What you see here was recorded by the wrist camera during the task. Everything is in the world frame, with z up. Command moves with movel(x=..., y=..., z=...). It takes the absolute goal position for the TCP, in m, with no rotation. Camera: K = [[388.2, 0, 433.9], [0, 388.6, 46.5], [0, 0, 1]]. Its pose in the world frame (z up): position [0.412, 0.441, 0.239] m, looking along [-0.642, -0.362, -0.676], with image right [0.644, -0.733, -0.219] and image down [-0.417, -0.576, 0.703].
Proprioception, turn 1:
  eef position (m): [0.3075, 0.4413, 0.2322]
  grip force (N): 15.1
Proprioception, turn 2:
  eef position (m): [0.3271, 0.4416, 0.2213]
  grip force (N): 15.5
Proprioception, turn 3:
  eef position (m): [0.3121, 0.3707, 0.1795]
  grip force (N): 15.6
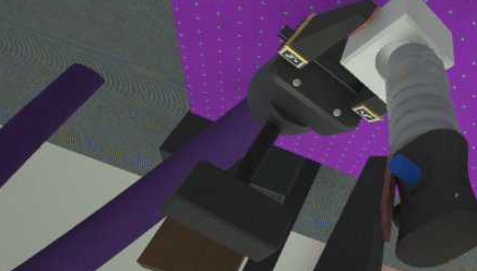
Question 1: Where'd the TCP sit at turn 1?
[0.3075, 0.4413, 0.2322]
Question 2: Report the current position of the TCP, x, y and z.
[0.3121, 0.3707, 0.1795]
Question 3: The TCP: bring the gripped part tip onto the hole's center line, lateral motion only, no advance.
movel(x=0.3051, y=0.3714, z=0.1819)
